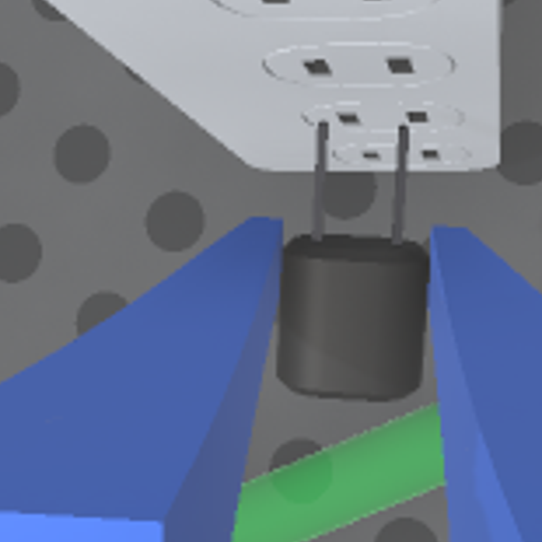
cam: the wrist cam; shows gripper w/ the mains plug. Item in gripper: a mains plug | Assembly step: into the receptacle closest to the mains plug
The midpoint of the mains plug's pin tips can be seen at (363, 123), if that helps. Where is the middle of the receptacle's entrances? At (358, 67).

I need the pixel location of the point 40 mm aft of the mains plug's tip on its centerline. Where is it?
(349, 369)

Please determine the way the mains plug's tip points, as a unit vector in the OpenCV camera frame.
[0.05, -0.98, -0.18]

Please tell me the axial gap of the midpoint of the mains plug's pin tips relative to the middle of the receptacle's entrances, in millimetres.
7.5 mm

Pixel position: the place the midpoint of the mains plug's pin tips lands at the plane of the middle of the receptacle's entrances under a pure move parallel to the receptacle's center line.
(364, 76)

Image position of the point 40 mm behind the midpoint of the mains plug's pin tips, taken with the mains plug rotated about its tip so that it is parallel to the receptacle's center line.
(358, 379)

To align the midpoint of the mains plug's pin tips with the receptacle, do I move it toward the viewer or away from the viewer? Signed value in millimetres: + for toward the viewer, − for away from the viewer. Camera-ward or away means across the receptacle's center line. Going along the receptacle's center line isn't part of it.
5.4

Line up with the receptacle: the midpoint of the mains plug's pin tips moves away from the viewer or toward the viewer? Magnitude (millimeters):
Toward, 5.4 mm

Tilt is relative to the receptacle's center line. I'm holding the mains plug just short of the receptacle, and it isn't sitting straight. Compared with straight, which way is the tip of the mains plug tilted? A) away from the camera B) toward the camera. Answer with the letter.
B

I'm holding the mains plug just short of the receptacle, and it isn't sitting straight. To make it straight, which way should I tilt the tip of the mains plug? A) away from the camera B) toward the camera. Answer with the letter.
A

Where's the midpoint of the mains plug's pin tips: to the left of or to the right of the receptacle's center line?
Right

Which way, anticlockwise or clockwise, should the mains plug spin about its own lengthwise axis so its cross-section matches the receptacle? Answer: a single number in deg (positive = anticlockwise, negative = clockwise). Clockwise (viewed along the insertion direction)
8

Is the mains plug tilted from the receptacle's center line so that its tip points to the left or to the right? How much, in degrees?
Right, 2°

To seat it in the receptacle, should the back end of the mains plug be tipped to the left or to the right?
right

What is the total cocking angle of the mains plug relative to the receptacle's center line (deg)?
16°
